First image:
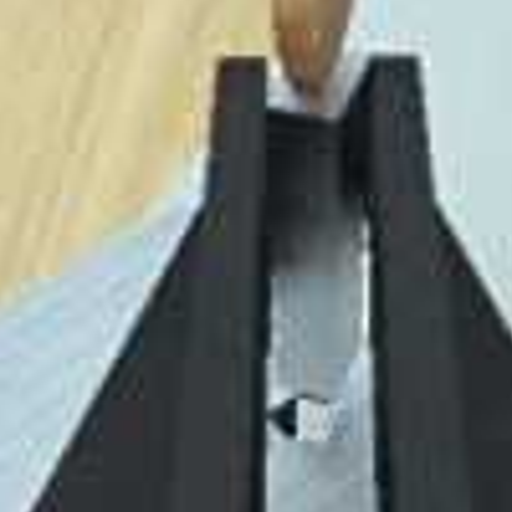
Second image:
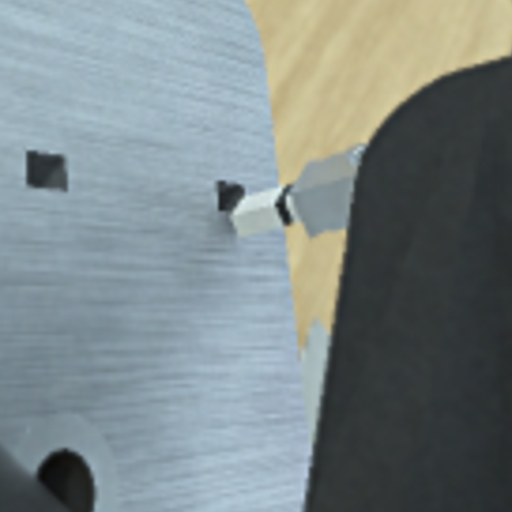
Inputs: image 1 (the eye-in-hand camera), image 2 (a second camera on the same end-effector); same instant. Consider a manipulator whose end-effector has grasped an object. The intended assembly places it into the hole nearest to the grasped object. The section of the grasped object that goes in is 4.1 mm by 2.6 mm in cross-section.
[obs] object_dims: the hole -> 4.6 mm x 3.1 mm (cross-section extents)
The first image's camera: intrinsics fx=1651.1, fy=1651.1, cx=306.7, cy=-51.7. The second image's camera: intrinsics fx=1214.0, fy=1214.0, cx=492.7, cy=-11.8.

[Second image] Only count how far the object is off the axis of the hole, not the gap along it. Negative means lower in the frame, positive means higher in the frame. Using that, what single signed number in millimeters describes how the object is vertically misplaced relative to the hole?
-2.3 mm
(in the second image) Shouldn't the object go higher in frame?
Yes
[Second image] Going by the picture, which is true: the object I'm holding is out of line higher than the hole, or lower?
lower
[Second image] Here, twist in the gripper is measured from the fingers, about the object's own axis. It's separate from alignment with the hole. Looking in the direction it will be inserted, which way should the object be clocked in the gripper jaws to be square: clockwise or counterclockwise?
Counterclockwise
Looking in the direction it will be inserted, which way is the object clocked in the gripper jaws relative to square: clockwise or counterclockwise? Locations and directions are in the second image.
Clockwise
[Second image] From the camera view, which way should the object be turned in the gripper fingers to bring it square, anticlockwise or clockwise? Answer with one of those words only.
anticlockwise
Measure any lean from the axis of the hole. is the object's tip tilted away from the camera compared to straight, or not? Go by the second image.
no
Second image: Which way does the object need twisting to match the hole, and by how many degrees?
Clockwise, 35.3°
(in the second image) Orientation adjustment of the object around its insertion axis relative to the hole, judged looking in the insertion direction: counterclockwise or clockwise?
clockwise
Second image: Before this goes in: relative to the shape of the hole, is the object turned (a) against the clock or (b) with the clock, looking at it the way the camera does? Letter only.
a
